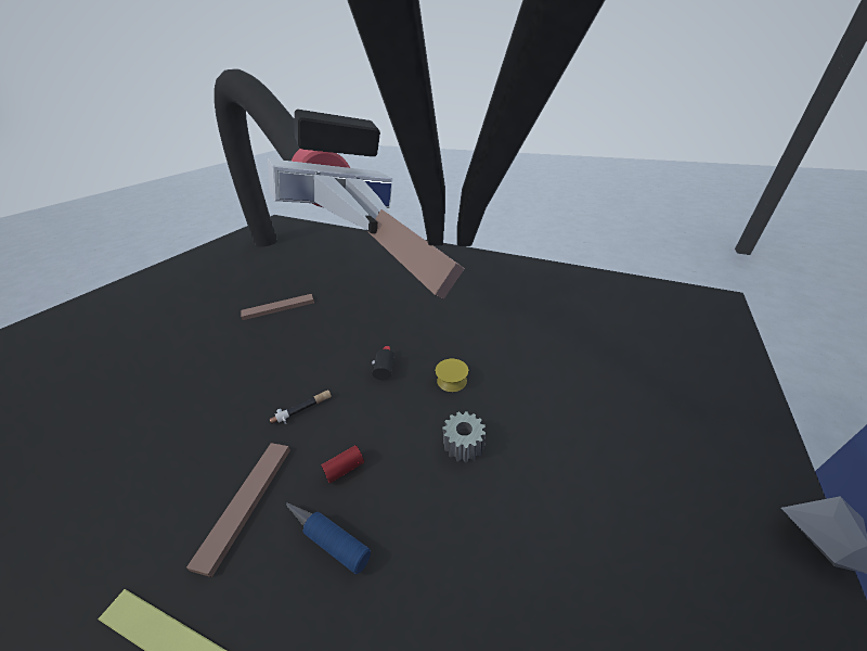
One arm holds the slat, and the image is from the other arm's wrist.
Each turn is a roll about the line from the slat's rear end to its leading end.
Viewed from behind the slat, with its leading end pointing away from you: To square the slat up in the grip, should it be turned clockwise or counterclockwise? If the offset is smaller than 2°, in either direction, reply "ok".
Clockwise

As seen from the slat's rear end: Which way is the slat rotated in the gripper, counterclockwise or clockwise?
Counterclockwise

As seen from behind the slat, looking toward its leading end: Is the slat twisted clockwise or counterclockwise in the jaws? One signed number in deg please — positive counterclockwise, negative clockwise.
28.3

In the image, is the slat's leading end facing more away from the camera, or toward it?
Toward

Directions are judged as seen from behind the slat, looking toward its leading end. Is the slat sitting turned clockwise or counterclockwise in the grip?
Counterclockwise
